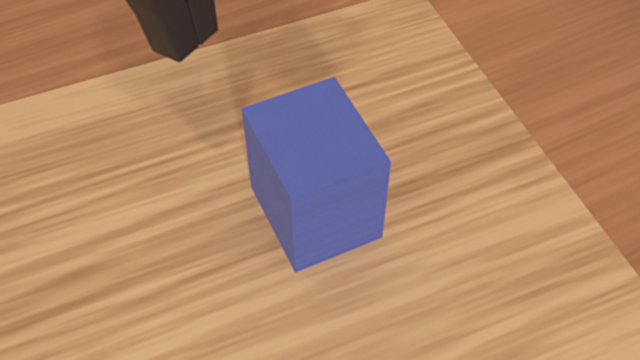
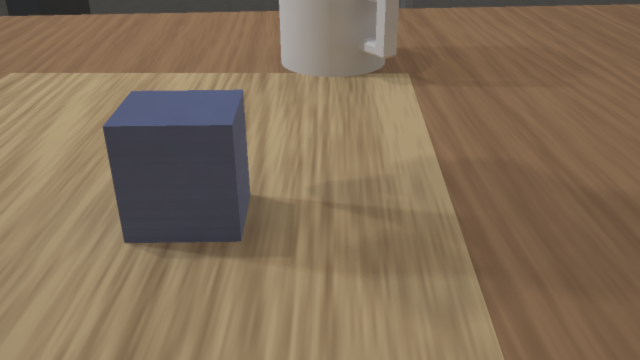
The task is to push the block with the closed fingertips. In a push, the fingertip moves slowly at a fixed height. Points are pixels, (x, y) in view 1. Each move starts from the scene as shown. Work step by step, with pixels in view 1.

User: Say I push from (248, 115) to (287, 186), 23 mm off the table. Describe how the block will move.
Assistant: Center of mass: (314, 175)
Looking along the push, its line passes 11 mm right of the center of mass.
Pushing on the right turns it counterclockwise.
Answer: It slides, and turns counterclockwise by about 35° (seen from above).

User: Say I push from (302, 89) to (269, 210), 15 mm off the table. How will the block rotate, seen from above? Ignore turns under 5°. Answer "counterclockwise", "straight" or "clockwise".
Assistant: Center of mass: (314, 175)
Looking along the push, its line passes 17 mm right of the center of mass.
Pushing on the right turns it counterclockwise.
Answer: counterclockwise

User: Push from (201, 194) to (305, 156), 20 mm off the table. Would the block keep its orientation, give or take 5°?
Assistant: Center of mass: (314, 175)
Looking along the push, its line passes 16 mm left of the center of mass.
Pushing on the left turns it clockwise.
Answer: No

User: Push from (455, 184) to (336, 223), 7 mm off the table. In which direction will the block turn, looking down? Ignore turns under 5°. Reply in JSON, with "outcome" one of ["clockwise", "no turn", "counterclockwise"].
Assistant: Center of mass: (314, 175)
Looking along the push, its line passes 13 mm left of the center of mass.
Pushing on the left turns it clockwise.
Answer: {"outcome": "clockwise"}

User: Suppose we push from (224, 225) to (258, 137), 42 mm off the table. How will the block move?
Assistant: Center of mass: (314, 175)
Looking along the push, its line passes 23 mm left of the center of mass.
Pushing on the left turns it clockwise.
Answer: It slides, and turns clockwise by about 25° (seen from above).
